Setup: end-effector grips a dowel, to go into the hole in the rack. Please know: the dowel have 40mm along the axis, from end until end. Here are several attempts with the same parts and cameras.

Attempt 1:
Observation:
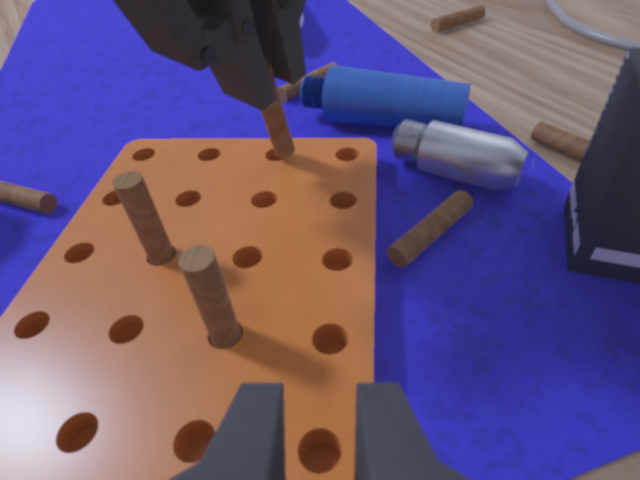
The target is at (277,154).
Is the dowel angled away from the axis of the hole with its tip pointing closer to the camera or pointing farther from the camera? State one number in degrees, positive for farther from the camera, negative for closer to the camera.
+9

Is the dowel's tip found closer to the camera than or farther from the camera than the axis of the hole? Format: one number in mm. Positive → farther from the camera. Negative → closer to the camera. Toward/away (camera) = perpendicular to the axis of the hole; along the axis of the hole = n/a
-4.0

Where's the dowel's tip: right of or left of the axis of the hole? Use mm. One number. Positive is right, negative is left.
+3.5

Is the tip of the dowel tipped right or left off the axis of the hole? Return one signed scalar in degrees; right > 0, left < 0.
+7

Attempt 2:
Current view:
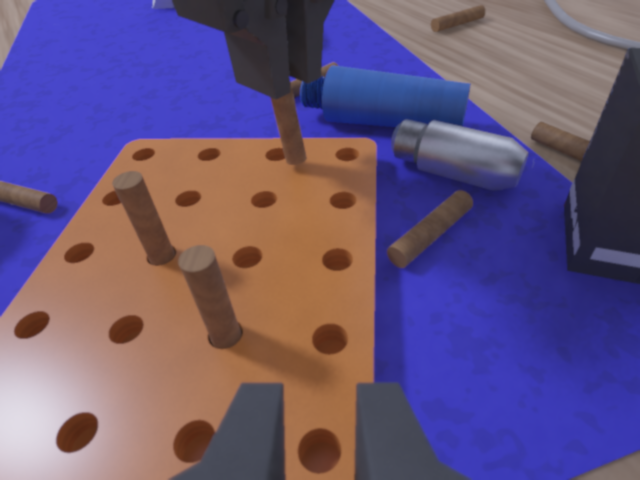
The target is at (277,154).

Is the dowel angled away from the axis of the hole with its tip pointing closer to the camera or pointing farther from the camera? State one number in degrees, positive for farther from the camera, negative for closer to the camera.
-7

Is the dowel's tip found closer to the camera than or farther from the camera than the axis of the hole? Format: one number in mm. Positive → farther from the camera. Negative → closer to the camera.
-11.2

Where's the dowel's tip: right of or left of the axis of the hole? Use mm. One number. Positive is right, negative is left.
+7.7

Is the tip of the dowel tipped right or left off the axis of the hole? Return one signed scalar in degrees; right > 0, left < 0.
+5

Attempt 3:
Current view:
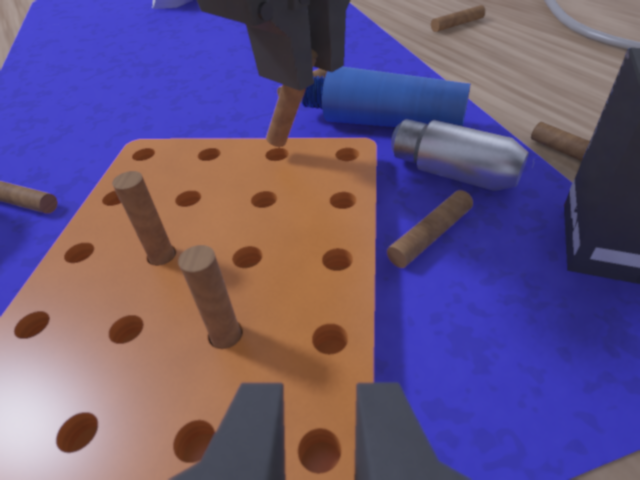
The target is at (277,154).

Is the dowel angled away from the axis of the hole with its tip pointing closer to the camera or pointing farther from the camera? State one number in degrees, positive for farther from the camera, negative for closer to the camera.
+9

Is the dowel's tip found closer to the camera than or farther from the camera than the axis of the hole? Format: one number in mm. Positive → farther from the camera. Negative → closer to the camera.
-1.4

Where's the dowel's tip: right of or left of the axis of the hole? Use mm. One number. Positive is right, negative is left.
+0.6

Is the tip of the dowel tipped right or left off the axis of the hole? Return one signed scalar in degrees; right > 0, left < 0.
-22

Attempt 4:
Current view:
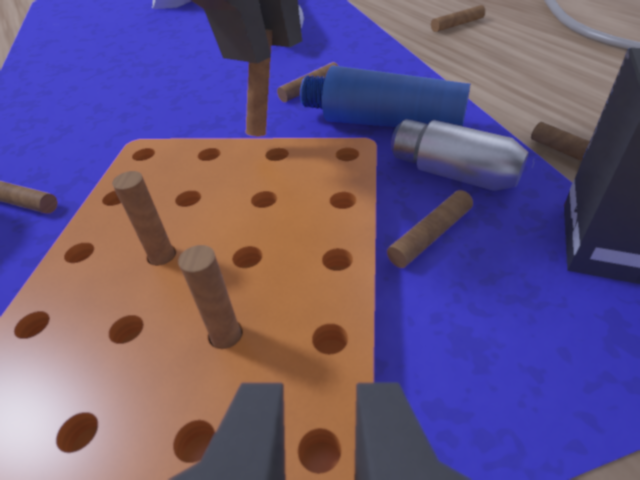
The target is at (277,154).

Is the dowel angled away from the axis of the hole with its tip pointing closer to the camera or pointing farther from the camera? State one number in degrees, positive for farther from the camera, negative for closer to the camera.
-11

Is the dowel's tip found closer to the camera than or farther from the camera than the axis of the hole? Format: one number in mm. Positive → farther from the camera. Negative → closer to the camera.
+5.3

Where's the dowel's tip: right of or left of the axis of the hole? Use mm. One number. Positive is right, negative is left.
-7.2

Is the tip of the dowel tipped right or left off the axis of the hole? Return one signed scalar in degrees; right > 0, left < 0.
-13

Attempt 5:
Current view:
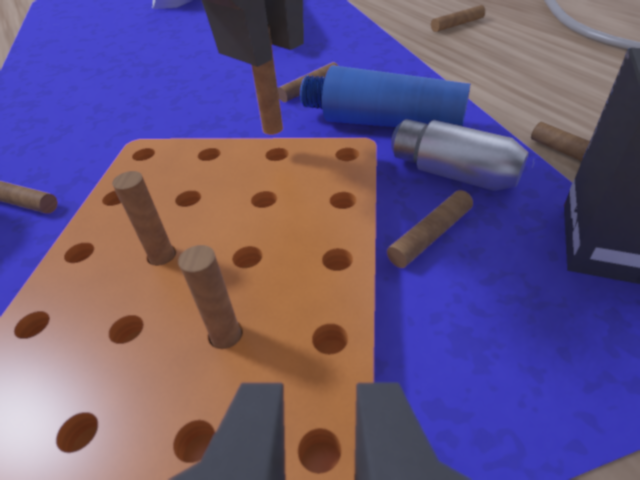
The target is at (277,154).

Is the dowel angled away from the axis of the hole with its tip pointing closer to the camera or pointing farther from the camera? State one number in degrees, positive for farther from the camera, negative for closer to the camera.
0

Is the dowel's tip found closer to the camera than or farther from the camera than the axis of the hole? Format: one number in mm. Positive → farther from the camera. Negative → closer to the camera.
0.0

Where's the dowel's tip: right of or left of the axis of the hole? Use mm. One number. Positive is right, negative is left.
0.0

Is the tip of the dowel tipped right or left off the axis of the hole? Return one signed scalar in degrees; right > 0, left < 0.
0

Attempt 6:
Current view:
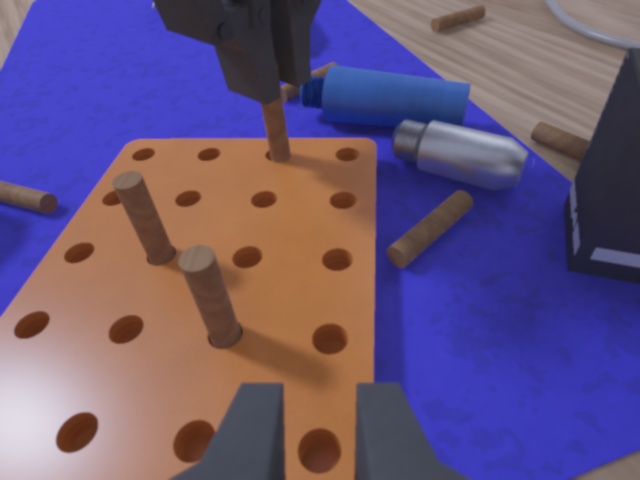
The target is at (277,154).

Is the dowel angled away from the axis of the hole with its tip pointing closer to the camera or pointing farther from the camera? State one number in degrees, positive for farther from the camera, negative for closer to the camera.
+2

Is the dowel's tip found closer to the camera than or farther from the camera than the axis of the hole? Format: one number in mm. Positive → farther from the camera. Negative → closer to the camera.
-2.8

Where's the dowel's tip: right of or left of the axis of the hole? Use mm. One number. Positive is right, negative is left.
+1.5

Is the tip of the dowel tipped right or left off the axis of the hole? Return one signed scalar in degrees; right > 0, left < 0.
+1

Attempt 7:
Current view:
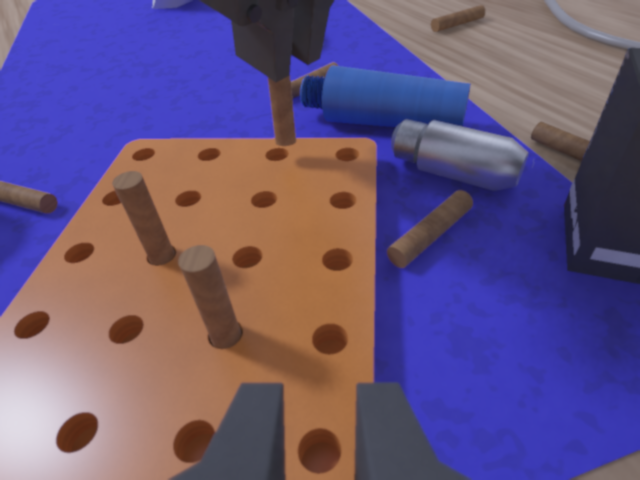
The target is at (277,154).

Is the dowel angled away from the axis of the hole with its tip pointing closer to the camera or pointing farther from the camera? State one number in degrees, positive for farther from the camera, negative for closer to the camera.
-9

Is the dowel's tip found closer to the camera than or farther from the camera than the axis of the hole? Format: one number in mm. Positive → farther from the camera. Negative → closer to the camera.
-5.1

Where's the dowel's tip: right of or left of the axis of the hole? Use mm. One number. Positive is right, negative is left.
+4.4

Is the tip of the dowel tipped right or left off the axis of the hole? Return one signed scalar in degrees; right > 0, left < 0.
-2

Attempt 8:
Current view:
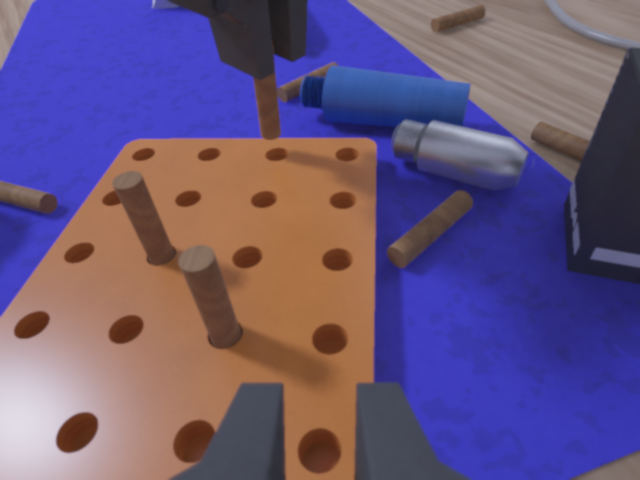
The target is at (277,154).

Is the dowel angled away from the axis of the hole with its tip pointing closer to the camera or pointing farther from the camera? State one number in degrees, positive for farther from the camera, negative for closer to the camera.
+5

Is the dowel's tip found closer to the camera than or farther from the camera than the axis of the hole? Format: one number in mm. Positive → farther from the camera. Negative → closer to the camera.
+1.2

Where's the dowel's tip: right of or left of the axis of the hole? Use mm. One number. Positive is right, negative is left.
-1.1

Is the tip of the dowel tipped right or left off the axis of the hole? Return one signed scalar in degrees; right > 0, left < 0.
-2
